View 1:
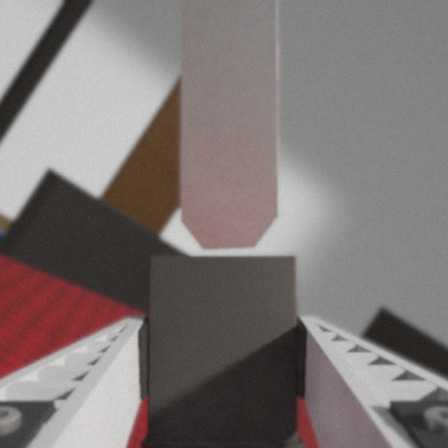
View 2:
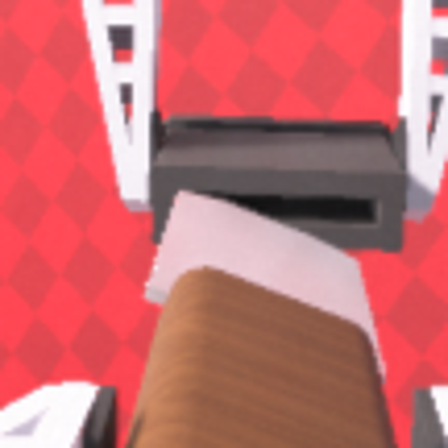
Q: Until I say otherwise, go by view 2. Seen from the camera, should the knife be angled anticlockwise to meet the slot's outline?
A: Yes
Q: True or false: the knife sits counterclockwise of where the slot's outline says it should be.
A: False.
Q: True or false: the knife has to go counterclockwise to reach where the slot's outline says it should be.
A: True.
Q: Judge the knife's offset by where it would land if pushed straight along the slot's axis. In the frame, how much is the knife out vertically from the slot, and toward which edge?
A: 1.4 mm, toward the bottom edge
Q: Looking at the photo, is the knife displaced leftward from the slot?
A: Yes
